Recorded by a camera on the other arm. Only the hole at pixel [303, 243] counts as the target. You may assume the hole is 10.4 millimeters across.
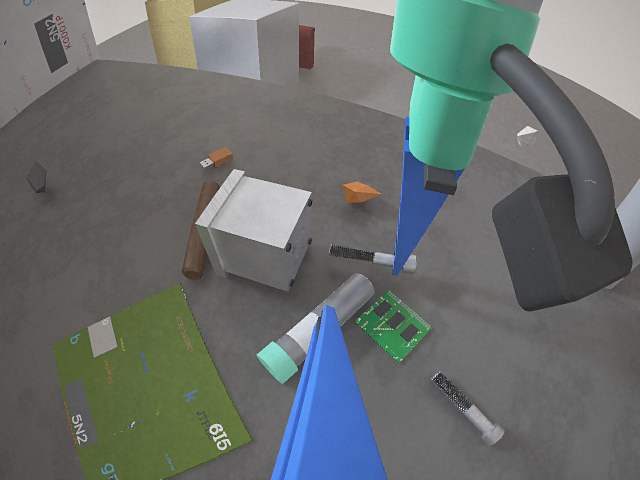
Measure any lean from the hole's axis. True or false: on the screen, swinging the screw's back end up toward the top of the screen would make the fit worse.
True
